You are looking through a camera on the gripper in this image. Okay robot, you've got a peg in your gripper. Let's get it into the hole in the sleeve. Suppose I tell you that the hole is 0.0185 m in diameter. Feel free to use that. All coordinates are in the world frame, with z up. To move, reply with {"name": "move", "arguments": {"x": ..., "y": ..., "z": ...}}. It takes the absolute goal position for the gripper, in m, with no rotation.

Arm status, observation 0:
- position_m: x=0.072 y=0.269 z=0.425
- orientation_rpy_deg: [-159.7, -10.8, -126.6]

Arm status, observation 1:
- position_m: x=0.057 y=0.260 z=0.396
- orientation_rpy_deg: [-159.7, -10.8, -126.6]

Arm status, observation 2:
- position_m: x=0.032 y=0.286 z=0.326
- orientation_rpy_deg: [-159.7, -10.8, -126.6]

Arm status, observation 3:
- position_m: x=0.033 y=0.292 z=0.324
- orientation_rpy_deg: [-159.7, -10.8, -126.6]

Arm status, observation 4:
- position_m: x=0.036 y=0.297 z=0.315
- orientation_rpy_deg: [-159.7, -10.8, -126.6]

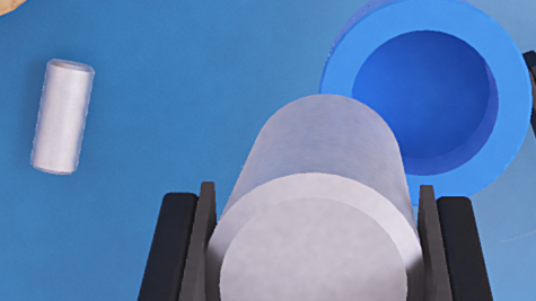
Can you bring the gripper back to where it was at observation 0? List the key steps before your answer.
Now at x=0.036 y=0.297 z=0.315
Move by x=0.036 y=-0.028 z=0.110
x: 0.036 + 0.036 = 0.072
y: 0.297 - 0.028 = 0.269
z: 0.315 + 0.110 = 0.425
So: {"name": "move", "arguments": {"x": 0.072, "y": 0.269, "z": 0.425}}
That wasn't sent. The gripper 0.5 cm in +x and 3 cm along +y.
{"name": "move", "arguments": {"x": 0.041, "y": 0.327, "z": 0.315}}
